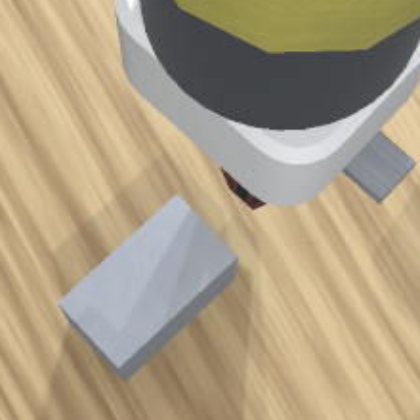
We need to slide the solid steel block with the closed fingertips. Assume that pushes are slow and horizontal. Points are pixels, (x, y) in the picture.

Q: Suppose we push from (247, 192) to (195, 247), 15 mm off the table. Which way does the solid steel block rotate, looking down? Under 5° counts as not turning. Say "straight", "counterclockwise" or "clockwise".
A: straight
